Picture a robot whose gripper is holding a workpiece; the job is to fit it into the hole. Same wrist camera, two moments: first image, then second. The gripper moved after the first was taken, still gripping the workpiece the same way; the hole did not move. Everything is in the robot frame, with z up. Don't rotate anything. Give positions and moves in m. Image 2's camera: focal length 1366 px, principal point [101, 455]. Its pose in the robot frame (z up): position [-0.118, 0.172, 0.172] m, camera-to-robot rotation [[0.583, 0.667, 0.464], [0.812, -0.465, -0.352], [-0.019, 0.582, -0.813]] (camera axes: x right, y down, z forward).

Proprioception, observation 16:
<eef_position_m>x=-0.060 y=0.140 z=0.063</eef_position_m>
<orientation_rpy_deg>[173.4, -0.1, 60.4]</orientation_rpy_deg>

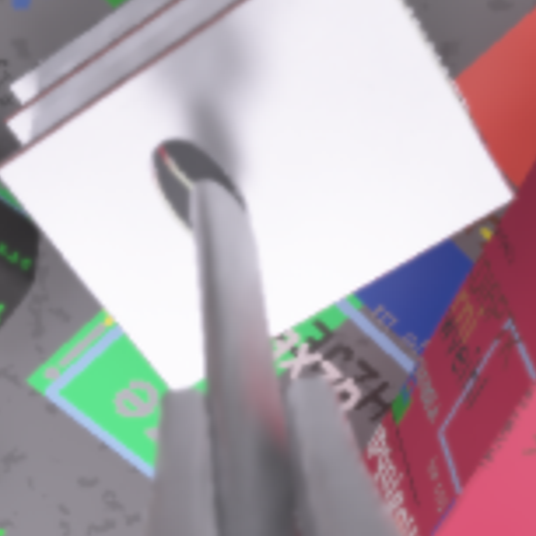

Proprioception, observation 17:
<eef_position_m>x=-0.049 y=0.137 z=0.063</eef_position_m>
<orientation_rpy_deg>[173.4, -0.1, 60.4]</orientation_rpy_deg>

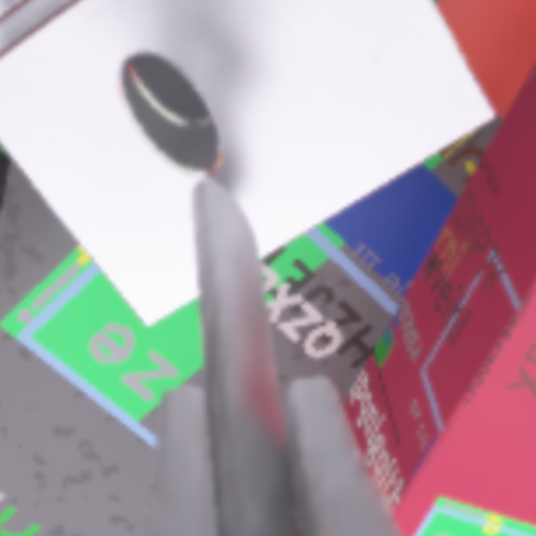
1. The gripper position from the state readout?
x=-0.049 y=0.137 z=0.063

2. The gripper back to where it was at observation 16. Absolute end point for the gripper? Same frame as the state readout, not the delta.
x=-0.060 y=0.140 z=0.063

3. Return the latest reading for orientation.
[173.4, -0.1, 60.4]

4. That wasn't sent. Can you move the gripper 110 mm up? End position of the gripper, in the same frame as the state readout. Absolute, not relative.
x=-0.049 y=0.137 z=0.173
